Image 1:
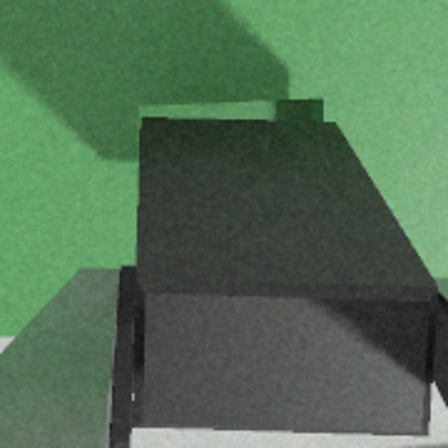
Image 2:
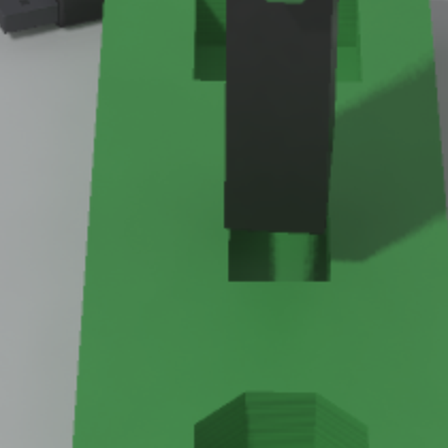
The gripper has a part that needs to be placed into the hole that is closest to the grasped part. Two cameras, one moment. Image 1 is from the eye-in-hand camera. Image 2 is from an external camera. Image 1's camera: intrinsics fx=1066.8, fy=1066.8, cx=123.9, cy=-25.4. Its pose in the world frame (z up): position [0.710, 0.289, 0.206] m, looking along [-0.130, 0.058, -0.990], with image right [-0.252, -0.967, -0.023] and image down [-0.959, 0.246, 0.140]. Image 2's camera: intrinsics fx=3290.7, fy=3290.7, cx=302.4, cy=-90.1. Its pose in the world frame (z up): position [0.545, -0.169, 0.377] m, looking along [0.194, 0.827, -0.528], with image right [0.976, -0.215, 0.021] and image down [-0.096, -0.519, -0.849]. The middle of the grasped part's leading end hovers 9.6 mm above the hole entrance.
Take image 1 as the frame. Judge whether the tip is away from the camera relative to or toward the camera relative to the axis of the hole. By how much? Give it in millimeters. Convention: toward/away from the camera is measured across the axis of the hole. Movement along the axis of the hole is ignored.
0.1 mm toward
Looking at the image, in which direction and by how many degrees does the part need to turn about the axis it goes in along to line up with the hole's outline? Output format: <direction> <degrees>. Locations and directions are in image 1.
counterclockwise 4
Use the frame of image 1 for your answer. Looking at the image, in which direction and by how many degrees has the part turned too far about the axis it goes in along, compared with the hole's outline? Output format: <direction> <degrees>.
clockwise 4
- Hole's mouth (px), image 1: (231, 150)
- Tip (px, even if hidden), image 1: (235, 167)
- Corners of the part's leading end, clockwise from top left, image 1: (147, 122), (327, 126), (322, 212), (145, 207)
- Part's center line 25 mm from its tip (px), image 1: (248, 220)
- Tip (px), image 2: (280, 179)
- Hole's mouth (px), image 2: (279, 223)
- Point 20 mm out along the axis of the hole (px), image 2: (281, 132)
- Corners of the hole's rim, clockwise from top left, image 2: (229, 167), (327, 168), (331, 282), (228, 281)
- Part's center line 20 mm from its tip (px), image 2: (282, 87)
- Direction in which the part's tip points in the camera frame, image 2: [-0.02, 0.85, 0.53]
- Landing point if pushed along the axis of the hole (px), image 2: (279, 223)
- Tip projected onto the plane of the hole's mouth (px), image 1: (231, 150)
